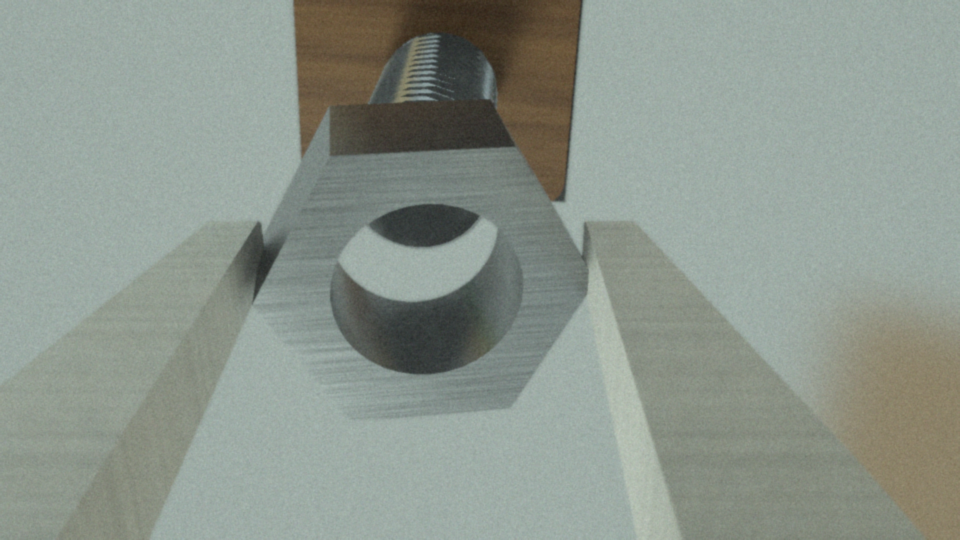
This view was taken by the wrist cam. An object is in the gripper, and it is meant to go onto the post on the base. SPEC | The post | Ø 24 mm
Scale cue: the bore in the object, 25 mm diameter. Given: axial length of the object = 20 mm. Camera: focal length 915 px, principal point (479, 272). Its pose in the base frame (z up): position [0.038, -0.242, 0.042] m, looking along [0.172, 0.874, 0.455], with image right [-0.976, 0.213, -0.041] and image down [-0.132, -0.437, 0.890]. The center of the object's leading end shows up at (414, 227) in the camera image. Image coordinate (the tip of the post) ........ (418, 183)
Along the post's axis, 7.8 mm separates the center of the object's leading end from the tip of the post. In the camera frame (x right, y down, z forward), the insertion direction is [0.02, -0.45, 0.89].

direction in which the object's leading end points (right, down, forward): [-0.14, -0.46, 0.88]
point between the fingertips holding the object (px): (423, 244)
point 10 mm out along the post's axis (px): (412, 209)
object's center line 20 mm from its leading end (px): (427, 291)

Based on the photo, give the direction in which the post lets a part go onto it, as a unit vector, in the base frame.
[0.19, 0.98, 0.00]

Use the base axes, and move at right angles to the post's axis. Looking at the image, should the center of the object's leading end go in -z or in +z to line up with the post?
-z
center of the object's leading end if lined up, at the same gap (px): (413, 203)

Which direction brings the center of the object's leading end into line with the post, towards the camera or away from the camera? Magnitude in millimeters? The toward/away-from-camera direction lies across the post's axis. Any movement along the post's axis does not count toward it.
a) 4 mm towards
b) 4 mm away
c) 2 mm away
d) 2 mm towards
a

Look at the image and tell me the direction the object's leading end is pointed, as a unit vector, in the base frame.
[0.35, 0.94, 0.00]

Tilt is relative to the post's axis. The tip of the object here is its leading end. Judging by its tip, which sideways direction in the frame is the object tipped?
Left

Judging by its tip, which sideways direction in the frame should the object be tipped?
Right
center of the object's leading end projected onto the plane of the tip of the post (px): (419, 207)
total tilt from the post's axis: 9.7 degrees
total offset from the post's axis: 4 mm
